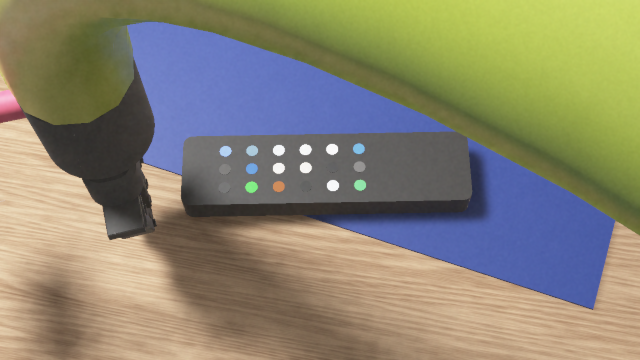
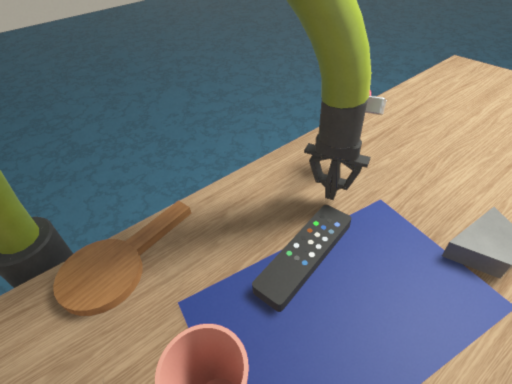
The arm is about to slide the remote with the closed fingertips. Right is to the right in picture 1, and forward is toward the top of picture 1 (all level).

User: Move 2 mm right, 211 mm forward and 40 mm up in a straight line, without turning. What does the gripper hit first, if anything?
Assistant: Nothing
